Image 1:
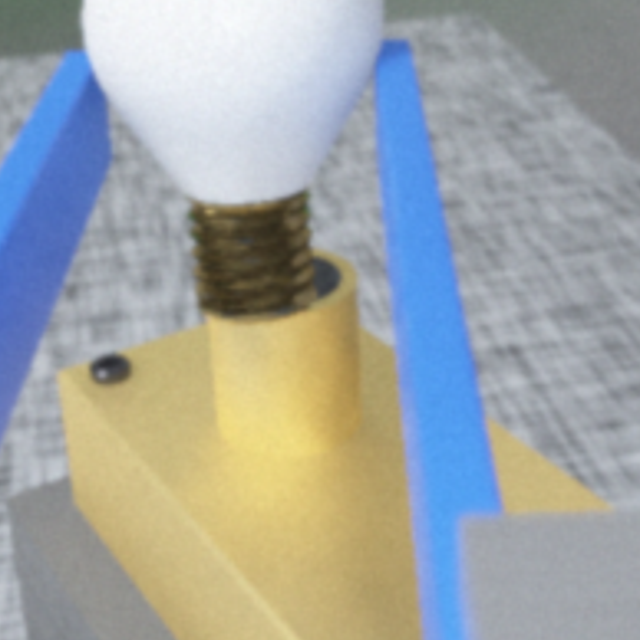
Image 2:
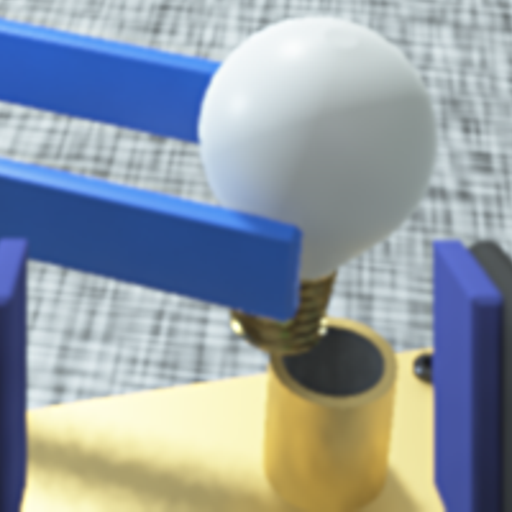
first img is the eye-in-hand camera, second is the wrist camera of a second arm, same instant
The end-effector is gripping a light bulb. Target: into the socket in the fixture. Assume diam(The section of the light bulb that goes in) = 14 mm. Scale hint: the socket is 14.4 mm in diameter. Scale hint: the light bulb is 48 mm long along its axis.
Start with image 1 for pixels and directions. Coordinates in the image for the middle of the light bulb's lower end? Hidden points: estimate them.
(256, 302)

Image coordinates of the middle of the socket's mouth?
(282, 279)

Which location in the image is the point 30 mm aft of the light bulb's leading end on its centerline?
(236, 40)

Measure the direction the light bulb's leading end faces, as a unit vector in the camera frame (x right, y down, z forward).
[0.06, 0.97, 0.25]

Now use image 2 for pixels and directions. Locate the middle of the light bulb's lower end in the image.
(275, 322)

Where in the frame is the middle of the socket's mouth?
(333, 360)

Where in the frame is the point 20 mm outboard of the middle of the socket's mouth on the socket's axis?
(343, 243)

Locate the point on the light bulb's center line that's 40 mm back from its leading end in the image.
(329, 88)

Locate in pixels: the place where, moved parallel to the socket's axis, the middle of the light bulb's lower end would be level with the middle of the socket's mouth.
(274, 333)

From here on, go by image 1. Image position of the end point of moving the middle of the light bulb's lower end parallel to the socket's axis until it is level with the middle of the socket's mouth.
(257, 317)

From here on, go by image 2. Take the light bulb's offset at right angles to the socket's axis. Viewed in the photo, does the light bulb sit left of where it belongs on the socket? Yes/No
Yes

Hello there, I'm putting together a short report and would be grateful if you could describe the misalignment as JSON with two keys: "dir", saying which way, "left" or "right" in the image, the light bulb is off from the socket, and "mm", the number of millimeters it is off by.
{"dir": "left", "mm": 8.5}

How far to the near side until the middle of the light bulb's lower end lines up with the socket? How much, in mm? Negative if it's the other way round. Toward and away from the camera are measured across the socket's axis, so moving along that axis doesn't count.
+4.2

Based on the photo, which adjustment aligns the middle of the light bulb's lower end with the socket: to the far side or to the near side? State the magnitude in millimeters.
Near side, 4.2 mm

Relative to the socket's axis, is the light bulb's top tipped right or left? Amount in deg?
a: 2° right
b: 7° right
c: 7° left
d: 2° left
b

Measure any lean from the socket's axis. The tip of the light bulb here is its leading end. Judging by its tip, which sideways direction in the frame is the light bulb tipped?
Left
